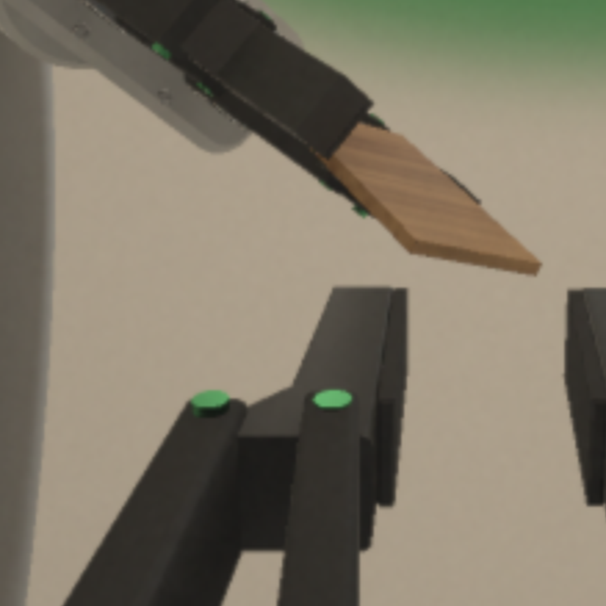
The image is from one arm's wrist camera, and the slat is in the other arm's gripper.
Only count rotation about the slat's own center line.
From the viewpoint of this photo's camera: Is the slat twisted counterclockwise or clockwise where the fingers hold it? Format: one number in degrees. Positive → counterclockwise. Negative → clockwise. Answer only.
22
